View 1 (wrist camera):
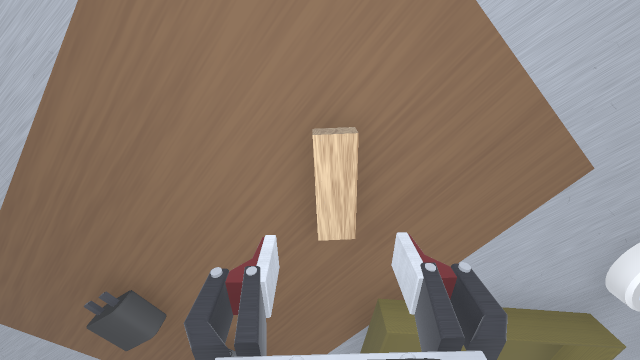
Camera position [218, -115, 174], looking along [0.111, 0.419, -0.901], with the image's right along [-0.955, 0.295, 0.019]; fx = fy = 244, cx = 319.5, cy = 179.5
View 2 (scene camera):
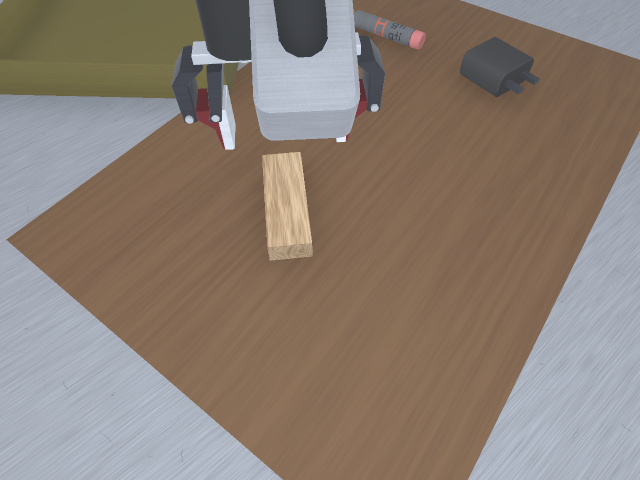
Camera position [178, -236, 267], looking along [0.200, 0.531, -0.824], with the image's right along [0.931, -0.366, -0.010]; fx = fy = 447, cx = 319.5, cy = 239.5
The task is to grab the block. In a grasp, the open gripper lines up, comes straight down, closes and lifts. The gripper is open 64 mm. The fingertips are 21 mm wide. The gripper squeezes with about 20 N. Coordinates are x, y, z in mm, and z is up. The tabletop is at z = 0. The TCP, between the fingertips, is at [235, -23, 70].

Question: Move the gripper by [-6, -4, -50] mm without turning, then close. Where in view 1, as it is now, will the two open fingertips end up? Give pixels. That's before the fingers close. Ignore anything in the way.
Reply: [292, 197] and [380, 195]

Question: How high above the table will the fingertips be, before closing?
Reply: 20 mm

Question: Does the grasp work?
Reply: No

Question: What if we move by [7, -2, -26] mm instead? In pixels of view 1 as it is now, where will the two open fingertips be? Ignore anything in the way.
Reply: [271, 224] and [370, 222]

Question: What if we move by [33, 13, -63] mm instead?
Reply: [256, 219] and [334, 218]

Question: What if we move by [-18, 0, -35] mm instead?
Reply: [310, 208] and [405, 206]

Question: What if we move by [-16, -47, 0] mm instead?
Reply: [271, 168] and [409, 166]
